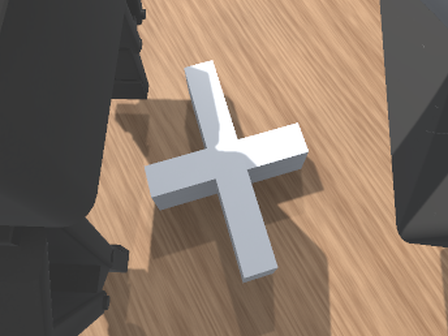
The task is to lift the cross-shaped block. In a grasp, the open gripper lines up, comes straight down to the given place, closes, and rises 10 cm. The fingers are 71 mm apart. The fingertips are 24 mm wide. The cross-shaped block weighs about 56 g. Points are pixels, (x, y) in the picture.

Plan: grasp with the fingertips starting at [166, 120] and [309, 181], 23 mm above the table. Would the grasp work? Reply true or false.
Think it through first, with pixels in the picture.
Way in: clear.
The fingers overlap it by 5 mm from their tips.
Width at the pads: 56 mm
Once gripped, the pads press on it about 20° from head-on.
Weight: about 56 g
Center of mass: [227, 167], 8 mm horizontally from the middle of where it's gripped
The pads can hold that.
Answer: true
